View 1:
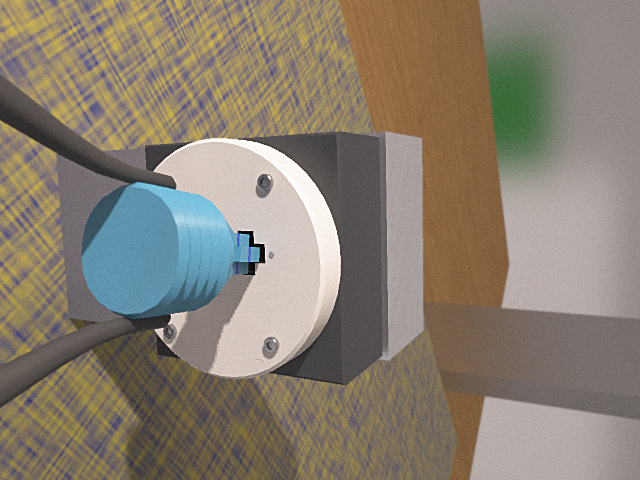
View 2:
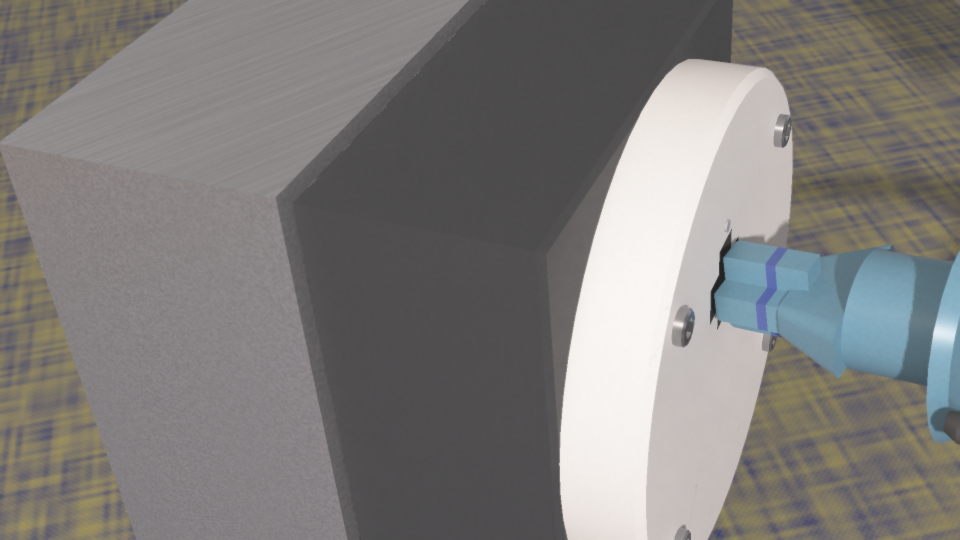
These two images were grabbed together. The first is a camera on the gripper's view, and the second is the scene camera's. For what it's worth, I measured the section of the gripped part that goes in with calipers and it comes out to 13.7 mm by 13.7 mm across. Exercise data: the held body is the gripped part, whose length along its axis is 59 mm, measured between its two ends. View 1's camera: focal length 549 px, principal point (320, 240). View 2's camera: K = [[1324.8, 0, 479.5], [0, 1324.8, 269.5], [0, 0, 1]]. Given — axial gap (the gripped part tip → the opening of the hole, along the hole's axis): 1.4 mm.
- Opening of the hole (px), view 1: (246, 253)
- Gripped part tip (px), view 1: (242, 254)
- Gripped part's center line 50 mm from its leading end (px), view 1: (151, 250)
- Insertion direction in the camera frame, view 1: [0.46, -0.11, 0.88]
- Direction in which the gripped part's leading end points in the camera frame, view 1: [0.35, 0.04, 0.94]
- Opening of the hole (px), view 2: (724, 279)
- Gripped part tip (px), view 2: (733, 283)
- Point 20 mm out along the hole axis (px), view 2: (850, 304)
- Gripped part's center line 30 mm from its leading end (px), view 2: (919, 319)
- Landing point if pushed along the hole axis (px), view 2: (724, 281)
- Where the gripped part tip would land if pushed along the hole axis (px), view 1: (244, 253)

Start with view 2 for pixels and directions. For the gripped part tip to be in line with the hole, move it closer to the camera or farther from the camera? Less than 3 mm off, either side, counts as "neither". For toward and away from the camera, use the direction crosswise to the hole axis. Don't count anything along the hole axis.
neither

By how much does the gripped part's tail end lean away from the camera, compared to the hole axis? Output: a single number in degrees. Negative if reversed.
-11.1

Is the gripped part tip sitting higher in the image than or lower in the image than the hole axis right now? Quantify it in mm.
Lower, 0.3 mm

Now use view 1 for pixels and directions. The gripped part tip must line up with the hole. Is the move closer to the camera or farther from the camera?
Closer

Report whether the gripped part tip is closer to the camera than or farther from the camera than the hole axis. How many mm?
Farther, 0.6 mm
